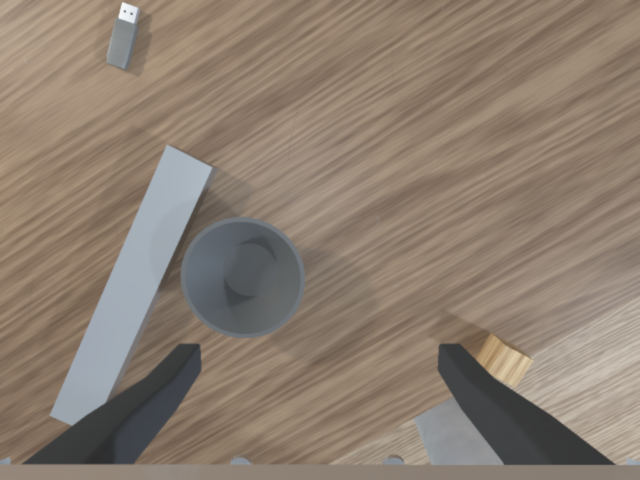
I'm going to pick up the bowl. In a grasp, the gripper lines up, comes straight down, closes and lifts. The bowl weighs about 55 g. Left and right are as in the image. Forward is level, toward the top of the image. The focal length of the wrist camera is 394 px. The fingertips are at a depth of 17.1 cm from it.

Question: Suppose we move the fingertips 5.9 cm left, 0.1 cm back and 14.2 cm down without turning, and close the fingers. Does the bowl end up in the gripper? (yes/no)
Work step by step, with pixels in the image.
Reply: Open fingertips: [181, 278] and [311, 278]
Their height above the table: 2.1 cm
Way in: clear.
The fingers overlap it by 1.3 cm from their tips.
Width at the pads: 9.3 cm
Once gripped, the pads press on it head-on.
Weight: about 55 g
Center of mass: [247, 273], 0.3 cm horizontally from the middle of where it's gripped
The pads can hold that.
Answer: yes
